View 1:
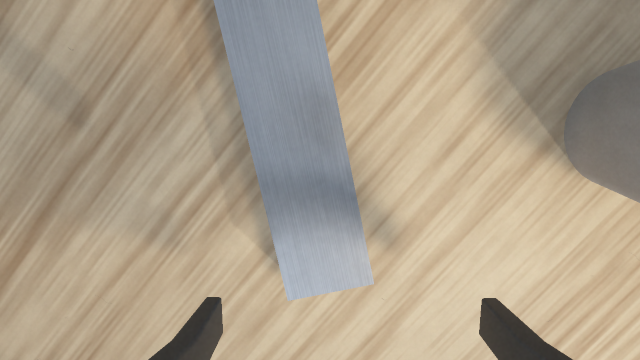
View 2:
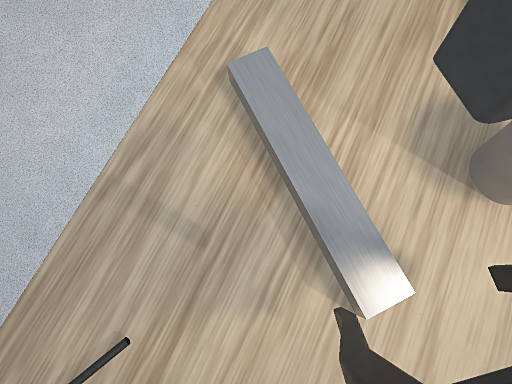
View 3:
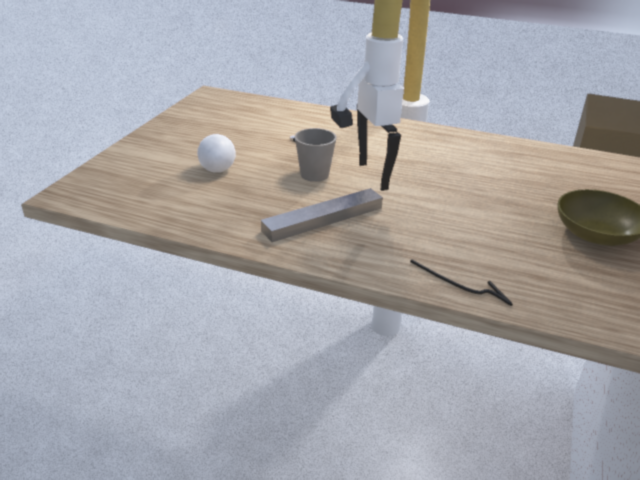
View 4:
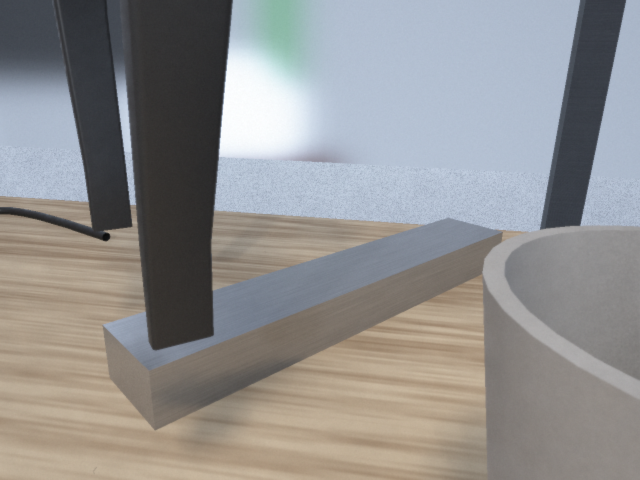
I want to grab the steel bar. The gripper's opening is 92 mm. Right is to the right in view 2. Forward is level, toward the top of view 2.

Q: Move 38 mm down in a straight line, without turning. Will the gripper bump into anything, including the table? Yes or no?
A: No
